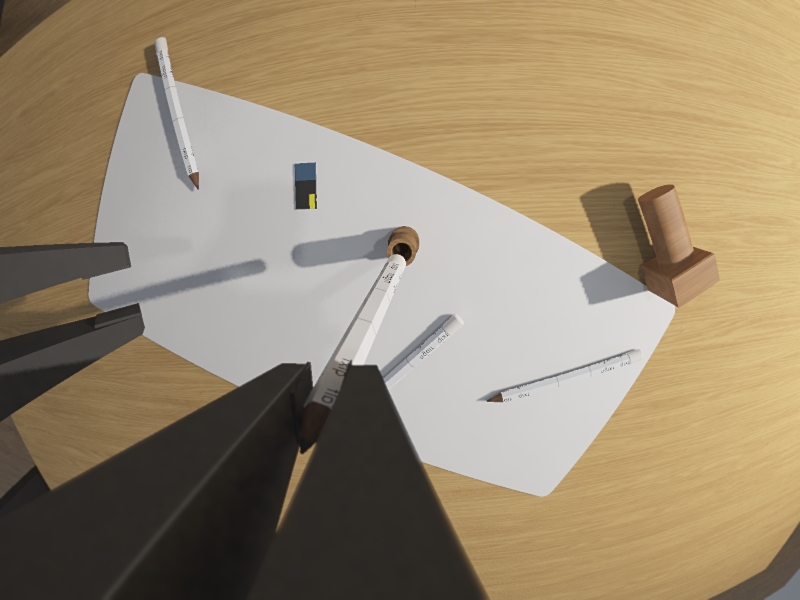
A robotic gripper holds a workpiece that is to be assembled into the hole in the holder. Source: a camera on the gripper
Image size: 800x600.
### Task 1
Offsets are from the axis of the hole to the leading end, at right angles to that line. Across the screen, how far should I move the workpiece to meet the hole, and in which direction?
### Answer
2 mm to the right
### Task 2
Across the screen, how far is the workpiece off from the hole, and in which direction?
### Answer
2 mm to the left
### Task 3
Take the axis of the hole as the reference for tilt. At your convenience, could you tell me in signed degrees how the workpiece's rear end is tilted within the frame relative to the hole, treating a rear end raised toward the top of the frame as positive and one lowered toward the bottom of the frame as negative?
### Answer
-6°
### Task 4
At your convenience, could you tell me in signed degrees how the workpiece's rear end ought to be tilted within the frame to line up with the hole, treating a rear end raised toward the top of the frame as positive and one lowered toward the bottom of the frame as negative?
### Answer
+6°
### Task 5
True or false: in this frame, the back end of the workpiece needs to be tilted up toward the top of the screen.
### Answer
True
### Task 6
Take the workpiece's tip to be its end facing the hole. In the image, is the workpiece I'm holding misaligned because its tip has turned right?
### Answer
Yes
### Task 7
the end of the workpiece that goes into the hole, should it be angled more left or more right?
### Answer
left
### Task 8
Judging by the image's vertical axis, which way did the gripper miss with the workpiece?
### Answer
Down
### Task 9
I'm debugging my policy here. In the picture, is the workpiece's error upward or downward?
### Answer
Downward
